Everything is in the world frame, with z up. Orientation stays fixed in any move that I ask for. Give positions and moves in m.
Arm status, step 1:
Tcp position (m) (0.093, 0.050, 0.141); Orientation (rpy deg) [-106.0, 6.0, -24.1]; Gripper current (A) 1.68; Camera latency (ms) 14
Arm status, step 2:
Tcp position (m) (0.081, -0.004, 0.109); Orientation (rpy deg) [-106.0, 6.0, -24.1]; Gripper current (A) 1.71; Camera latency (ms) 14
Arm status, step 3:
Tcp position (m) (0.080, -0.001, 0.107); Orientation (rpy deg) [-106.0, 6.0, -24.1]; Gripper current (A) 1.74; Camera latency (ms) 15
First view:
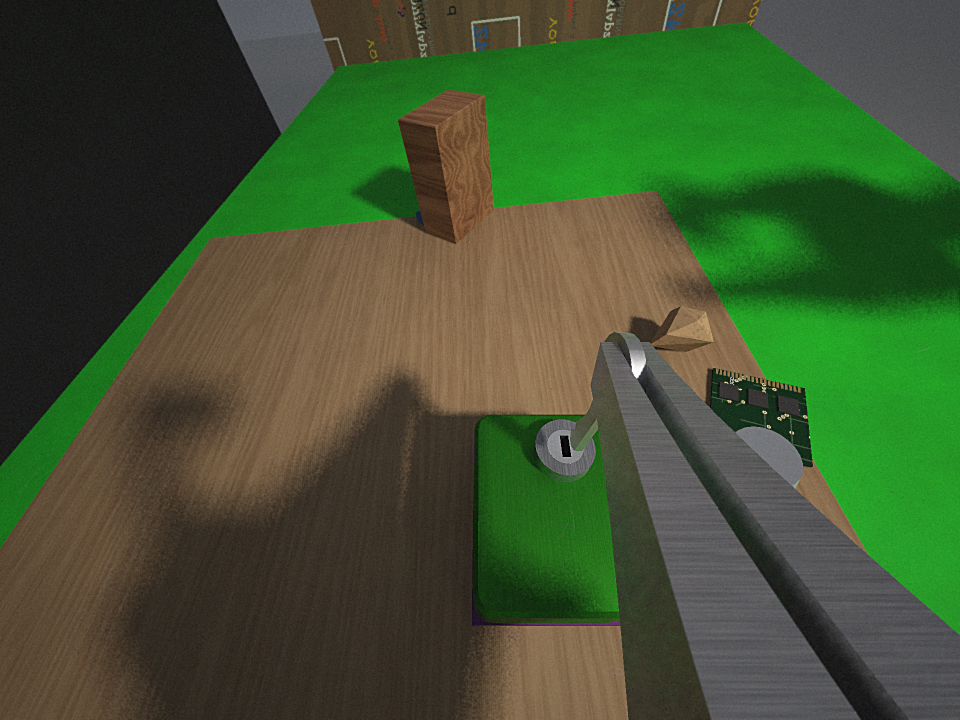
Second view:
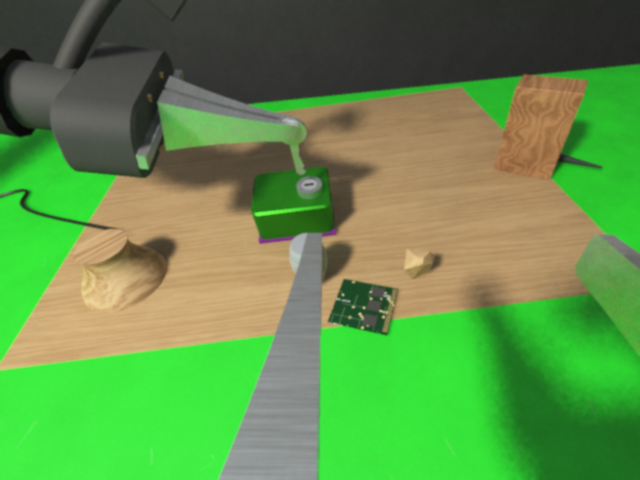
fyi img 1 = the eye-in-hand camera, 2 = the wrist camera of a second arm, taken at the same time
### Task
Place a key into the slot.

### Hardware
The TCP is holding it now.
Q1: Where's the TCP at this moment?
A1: (0.080, -0.001, 0.107)
